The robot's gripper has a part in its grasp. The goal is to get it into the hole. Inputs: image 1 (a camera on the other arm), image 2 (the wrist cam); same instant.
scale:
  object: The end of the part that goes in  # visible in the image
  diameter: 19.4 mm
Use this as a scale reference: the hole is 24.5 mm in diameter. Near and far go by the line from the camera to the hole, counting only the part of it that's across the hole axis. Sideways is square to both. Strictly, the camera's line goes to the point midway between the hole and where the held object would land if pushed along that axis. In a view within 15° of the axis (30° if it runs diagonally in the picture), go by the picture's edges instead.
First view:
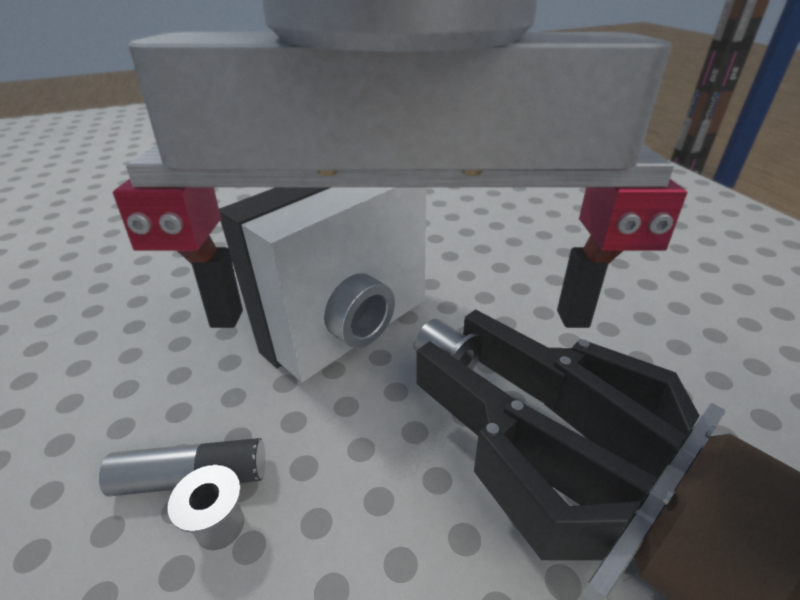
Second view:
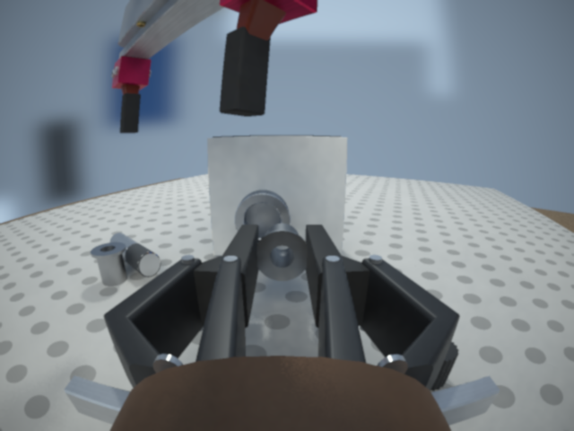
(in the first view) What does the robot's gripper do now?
Move the part 8 mm toward the bottom of the picture and 9 mm to the near side. Then guide it straight in.
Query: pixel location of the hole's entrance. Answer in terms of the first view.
[370, 317]
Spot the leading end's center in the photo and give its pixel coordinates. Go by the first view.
[428, 335]
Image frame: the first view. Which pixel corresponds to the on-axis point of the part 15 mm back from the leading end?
[451, 350]
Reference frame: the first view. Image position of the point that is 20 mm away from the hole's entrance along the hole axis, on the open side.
[397, 335]
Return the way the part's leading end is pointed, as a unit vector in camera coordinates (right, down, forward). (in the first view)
[-0.69, -0.44, 0.58]
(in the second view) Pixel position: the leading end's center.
[282, 240]
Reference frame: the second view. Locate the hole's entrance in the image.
[262, 221]
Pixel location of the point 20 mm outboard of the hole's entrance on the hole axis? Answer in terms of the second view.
[261, 230]
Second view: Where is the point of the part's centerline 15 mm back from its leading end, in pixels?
[282, 250]
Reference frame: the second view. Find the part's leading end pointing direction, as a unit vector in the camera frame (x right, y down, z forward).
[-0.01, -0.26, 0.97]
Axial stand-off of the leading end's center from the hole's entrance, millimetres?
30 mm
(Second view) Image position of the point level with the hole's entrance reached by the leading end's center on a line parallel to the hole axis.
[280, 224]
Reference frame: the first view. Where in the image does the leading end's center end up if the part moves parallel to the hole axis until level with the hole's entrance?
[387, 309]
